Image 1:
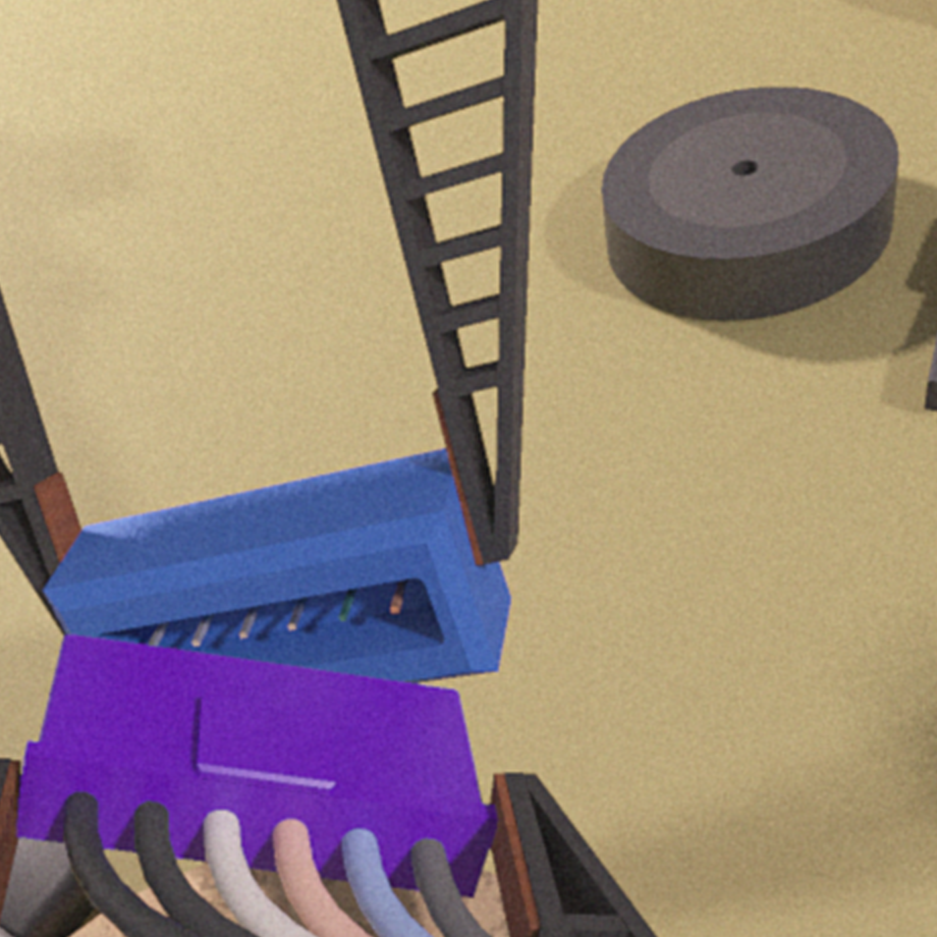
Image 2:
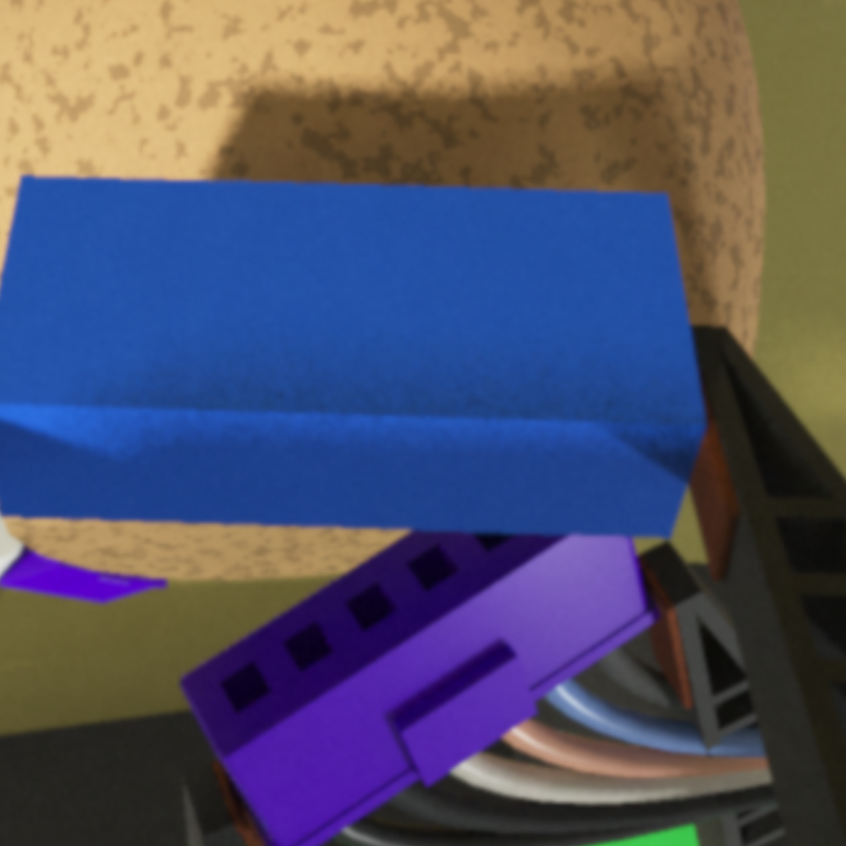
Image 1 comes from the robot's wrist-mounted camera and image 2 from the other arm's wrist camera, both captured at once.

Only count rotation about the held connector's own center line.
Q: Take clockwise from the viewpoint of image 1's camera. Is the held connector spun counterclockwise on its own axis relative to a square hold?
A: No
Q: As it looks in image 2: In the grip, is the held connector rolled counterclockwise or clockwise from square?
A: Counterclockwise
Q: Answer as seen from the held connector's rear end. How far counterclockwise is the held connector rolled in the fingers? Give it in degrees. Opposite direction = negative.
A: -8
